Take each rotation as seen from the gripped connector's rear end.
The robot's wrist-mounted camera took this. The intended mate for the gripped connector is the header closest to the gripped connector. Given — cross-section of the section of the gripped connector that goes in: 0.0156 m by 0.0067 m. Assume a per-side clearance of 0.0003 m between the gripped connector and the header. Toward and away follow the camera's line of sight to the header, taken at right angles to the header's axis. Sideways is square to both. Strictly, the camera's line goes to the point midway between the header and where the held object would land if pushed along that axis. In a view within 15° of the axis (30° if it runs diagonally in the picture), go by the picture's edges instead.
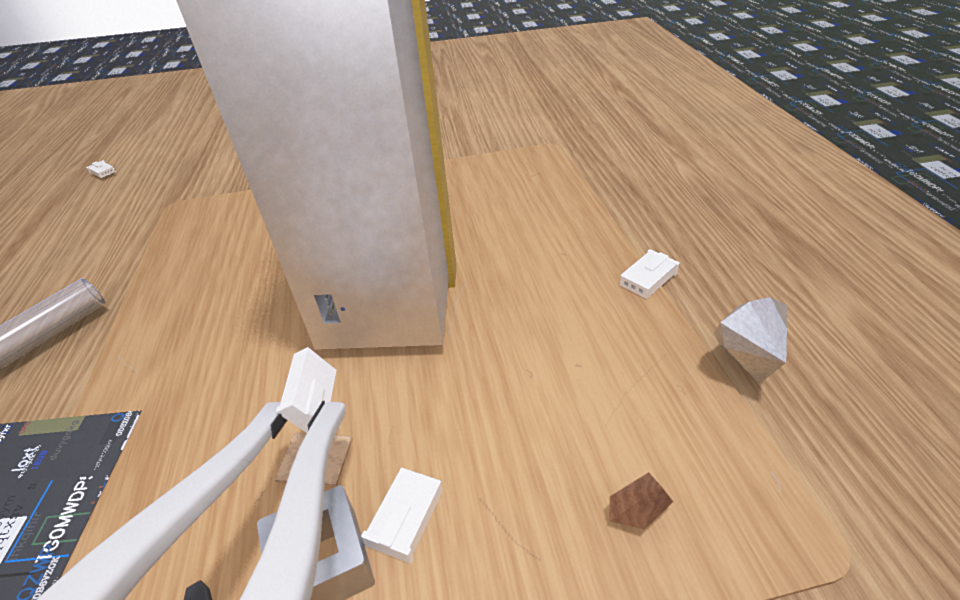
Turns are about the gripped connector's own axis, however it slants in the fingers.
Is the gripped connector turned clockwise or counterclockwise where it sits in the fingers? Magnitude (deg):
30.4° counterclockwise

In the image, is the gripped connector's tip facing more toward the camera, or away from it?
Away
